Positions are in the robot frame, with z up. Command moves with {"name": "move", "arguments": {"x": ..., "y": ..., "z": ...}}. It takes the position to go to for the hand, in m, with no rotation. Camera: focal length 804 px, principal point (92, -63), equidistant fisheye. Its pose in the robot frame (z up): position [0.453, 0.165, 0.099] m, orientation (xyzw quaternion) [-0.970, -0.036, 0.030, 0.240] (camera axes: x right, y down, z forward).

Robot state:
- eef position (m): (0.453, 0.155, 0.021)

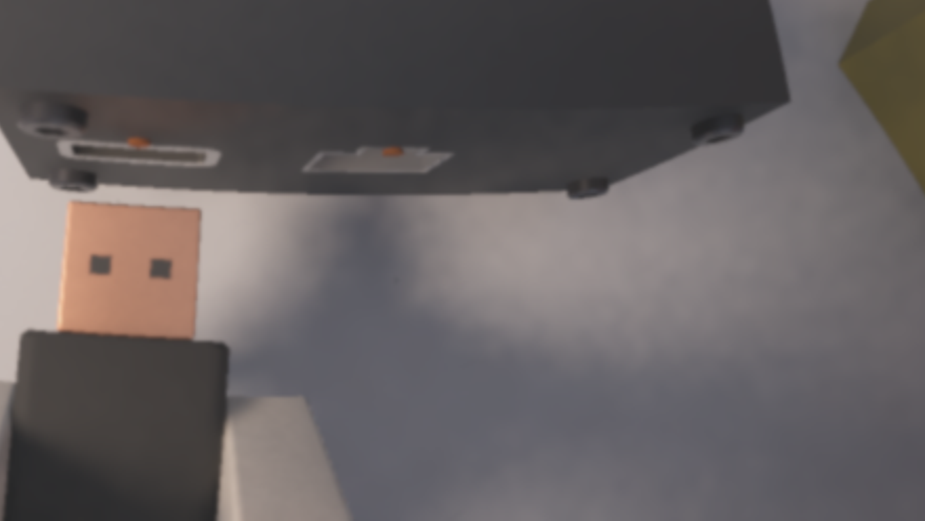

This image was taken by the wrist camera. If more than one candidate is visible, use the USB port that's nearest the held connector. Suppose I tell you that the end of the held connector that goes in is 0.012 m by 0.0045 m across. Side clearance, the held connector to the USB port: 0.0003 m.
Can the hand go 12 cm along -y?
{"name": "move", "arguments": {"x": 0.453, "y": 0.035, "z": 0.021}}
